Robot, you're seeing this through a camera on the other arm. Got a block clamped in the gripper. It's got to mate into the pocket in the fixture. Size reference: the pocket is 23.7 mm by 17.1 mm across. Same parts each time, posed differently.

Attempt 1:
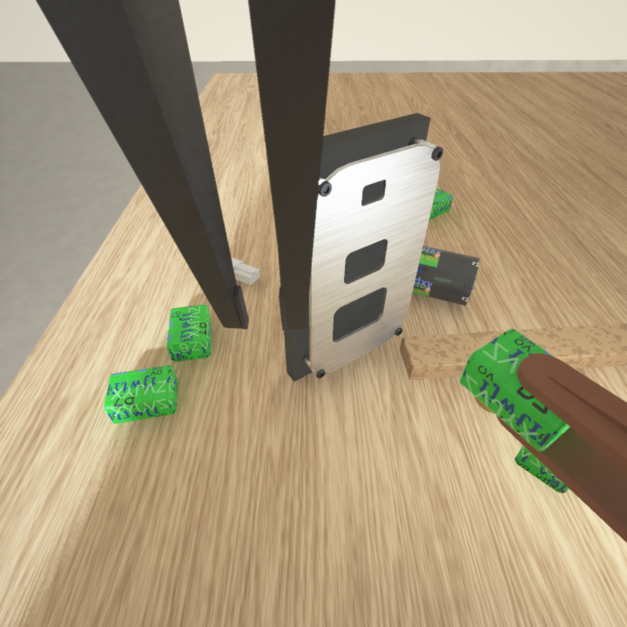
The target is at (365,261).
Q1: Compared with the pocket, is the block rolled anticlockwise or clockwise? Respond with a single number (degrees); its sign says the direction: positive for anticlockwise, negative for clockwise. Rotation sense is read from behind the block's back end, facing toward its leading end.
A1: 0
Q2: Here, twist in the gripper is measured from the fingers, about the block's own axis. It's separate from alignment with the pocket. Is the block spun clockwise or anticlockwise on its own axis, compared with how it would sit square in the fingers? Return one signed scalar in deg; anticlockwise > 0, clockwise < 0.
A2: 0
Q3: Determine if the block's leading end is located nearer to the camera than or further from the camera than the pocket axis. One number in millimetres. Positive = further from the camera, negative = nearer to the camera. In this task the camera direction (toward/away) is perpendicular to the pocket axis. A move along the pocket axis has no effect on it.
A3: -0.1
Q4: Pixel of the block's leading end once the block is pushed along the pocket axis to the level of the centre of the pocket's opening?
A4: (365,262)

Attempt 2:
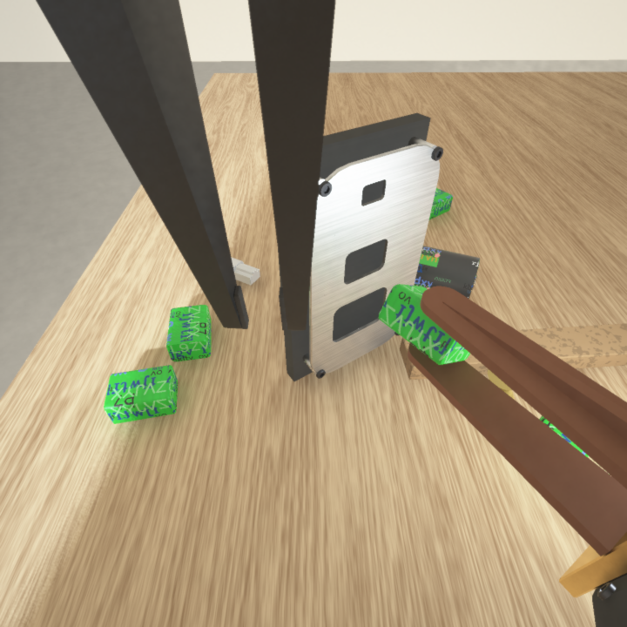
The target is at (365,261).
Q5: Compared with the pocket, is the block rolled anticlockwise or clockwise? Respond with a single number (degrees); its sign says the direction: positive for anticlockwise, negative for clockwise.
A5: -29
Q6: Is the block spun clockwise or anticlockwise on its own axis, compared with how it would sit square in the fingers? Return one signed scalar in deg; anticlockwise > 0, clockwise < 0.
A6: -29
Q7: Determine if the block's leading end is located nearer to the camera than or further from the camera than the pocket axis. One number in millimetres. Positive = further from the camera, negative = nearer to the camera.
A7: +2.0
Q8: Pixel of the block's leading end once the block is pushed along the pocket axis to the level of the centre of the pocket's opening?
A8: (362,271)

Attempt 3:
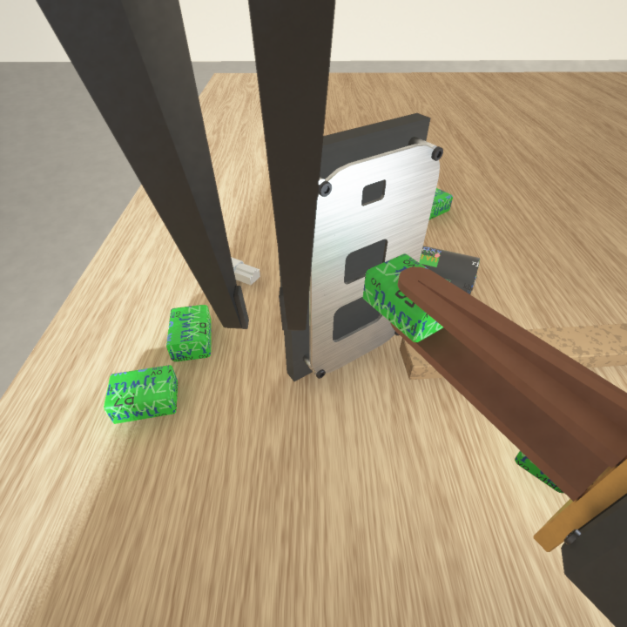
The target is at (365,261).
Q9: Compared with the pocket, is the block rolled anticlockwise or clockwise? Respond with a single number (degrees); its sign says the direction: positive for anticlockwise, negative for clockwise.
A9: 0
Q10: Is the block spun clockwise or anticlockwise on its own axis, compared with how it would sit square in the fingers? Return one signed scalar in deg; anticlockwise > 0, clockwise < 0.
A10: 0
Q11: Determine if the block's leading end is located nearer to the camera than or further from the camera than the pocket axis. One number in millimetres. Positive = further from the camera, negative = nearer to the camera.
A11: 0.0
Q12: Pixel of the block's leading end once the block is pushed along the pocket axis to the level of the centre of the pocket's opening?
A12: (365,261)

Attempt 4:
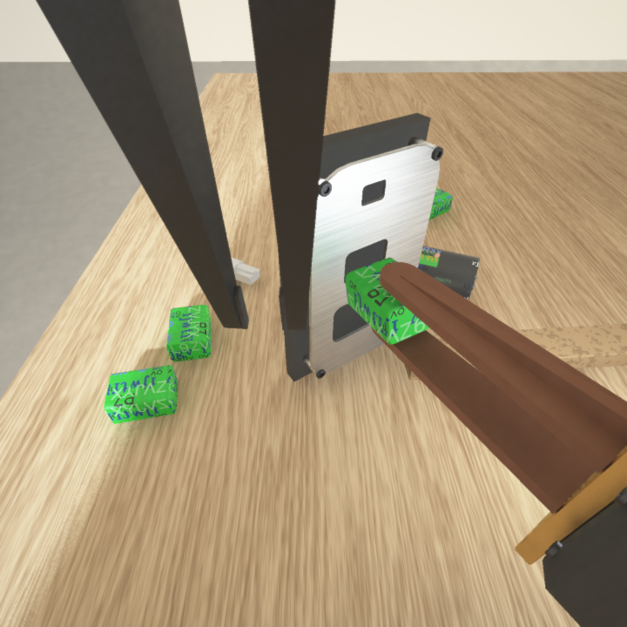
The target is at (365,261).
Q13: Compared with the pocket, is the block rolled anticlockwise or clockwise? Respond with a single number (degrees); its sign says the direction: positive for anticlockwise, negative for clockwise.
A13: +4
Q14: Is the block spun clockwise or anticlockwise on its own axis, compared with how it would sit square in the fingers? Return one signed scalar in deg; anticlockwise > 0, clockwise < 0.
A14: +7
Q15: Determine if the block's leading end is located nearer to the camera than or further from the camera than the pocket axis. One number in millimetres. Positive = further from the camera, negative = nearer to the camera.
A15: -4.6
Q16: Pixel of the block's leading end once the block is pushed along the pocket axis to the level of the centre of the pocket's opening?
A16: (353,267)

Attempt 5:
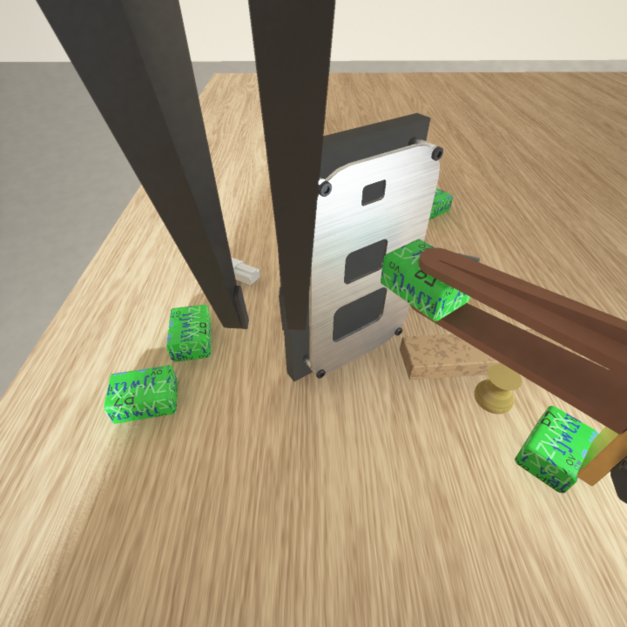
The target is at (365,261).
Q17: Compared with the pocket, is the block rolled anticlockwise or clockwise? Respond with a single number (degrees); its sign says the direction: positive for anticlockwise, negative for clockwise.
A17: 0
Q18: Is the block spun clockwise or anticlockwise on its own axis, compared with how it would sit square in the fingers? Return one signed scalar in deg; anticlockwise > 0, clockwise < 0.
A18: 0
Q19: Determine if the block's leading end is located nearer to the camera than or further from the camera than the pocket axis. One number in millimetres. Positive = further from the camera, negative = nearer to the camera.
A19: +8.5
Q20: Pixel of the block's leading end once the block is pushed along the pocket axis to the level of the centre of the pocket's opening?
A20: (387,252)

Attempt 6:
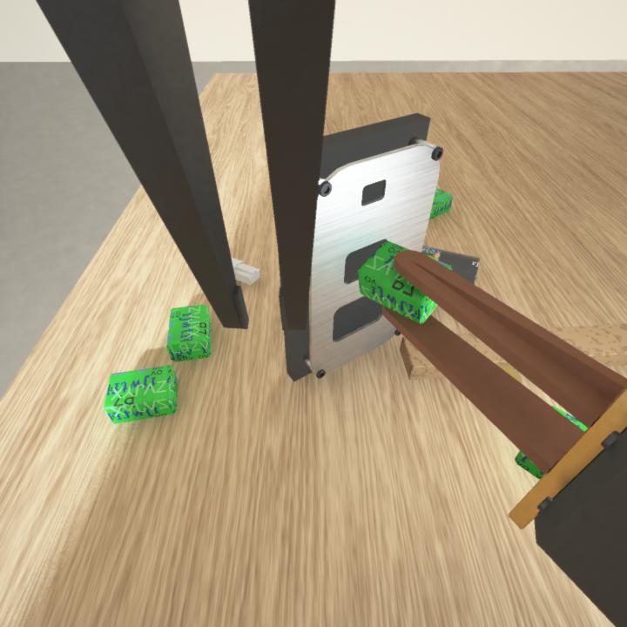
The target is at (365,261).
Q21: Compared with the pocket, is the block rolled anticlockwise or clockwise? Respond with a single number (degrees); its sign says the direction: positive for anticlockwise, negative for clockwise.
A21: +13
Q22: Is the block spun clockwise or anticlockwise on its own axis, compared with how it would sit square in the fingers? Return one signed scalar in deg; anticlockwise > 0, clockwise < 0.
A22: +18
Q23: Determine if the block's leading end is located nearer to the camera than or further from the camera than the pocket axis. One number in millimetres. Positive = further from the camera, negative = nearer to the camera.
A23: +2.8
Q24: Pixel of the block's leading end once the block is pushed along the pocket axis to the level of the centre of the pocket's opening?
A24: (369,263)

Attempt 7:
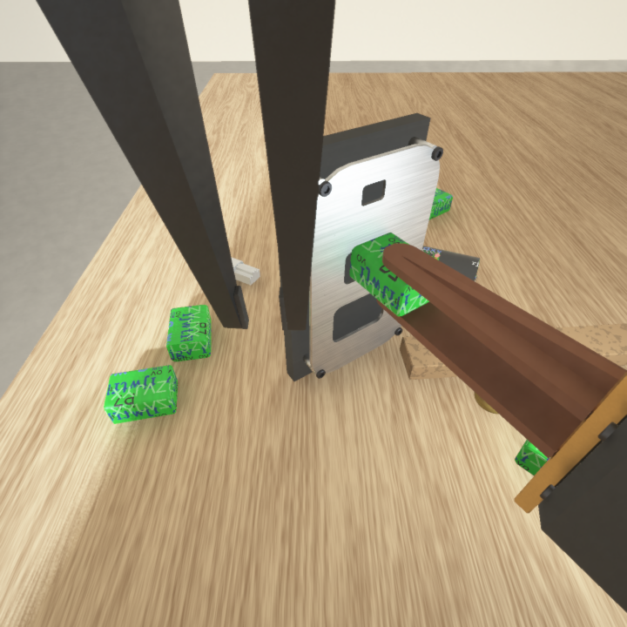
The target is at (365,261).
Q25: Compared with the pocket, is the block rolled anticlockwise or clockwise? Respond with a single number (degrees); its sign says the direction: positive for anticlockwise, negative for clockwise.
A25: 0
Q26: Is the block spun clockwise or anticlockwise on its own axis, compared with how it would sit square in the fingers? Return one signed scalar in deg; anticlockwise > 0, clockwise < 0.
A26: 0
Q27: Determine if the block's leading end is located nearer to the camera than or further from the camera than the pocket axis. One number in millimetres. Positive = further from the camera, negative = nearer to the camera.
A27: -1.9
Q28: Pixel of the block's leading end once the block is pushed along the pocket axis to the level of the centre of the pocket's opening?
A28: (369,253)

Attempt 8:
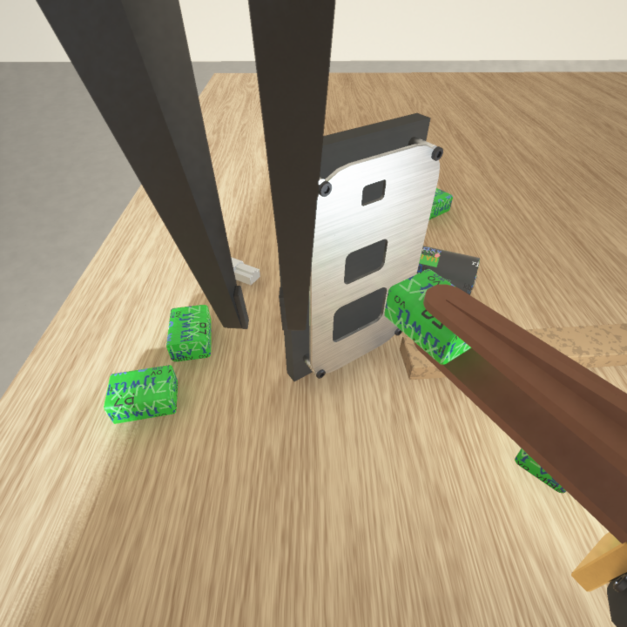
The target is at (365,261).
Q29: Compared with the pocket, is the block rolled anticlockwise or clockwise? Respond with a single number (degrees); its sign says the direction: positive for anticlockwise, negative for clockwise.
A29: 0
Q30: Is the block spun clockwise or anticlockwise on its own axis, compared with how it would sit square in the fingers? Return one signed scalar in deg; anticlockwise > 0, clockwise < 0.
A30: 0
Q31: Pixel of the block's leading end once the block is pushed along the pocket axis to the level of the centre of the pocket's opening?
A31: (366,261)
